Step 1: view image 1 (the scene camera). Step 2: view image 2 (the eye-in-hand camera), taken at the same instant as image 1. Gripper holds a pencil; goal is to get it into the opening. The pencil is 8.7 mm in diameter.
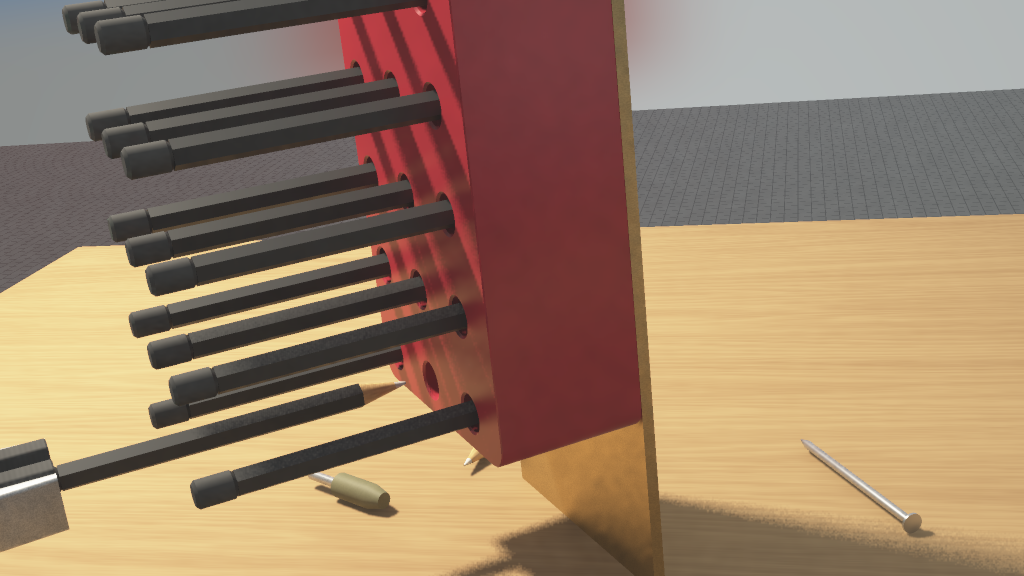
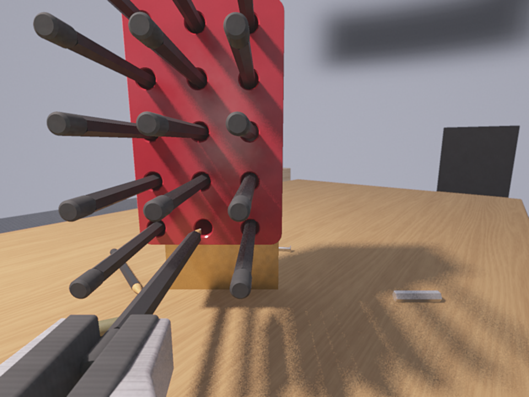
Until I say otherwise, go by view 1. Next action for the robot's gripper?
Move the pencil 0.002 m down in the image. Then slide it straight in.
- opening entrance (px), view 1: [430, 380]
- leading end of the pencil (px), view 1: [405, 382]
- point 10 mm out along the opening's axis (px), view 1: [402, 388]
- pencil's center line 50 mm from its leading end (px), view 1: [259, 423]
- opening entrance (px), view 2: [203, 228]
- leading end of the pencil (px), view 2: [200, 229]
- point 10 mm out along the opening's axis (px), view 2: [200, 232]
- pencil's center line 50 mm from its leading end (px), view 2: [178, 258]
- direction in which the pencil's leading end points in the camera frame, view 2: [0.00, -0.19, 0.98]
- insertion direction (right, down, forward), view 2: [0.00, -0.19, 0.98]
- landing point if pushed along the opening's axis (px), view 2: [203, 225]
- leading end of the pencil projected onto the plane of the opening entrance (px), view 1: [429, 375]
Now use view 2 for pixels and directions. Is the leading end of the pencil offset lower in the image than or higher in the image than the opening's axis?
higher
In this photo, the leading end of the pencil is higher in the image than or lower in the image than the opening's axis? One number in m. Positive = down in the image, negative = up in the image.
-0.002
